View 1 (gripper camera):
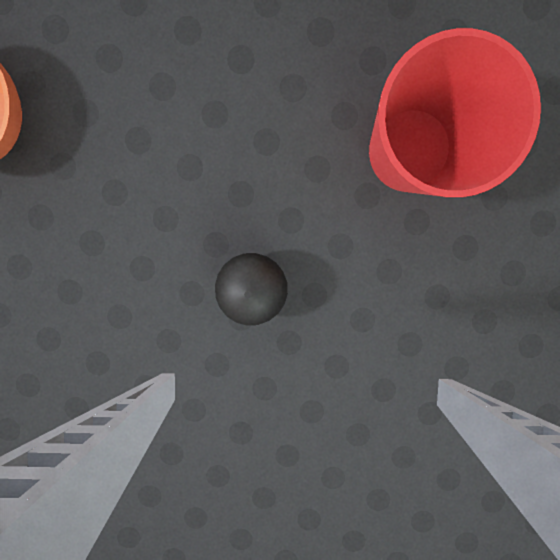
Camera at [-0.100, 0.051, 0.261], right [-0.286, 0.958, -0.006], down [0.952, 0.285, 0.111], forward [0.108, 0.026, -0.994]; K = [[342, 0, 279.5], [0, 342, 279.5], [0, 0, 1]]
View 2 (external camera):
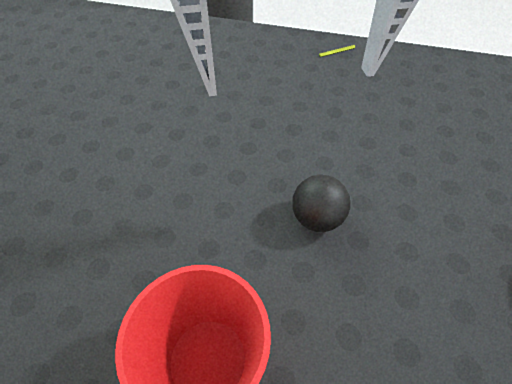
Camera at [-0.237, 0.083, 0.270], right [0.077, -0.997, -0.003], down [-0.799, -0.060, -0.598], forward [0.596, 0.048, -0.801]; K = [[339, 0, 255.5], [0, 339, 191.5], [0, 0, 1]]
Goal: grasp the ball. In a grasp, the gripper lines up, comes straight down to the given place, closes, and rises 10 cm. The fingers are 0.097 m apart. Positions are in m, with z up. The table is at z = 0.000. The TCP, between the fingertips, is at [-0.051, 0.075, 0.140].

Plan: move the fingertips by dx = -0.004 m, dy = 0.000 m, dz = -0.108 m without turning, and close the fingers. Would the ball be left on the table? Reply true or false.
true

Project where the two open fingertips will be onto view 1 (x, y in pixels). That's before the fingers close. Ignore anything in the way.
[226, 314] and [368, 317]
